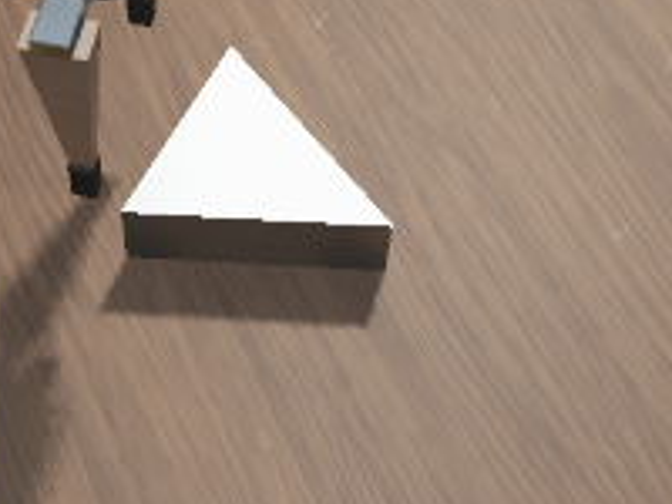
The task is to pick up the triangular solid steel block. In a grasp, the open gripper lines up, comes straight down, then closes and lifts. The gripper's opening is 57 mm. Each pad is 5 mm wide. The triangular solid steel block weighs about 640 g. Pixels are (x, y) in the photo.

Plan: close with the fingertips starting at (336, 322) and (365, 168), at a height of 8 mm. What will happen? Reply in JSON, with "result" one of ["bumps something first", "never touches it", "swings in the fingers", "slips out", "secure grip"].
{"result": "slips out"}
